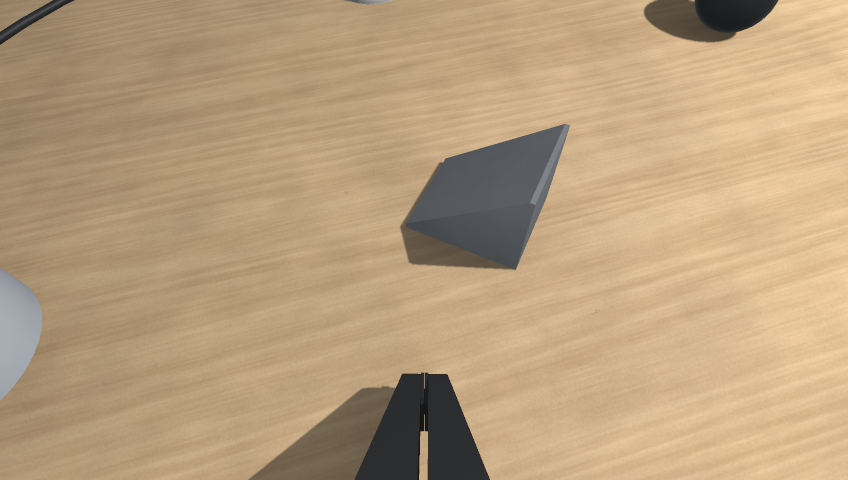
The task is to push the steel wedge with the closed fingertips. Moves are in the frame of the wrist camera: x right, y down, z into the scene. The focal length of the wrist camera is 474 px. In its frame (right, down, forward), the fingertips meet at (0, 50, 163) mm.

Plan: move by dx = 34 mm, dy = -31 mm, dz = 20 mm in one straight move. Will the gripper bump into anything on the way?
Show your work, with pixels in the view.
Path of the gripper's tip: (424, 384) to (513, 287)
Height above the table: 11 mm to 11 mm
Nothing is in the way.
Answer: No
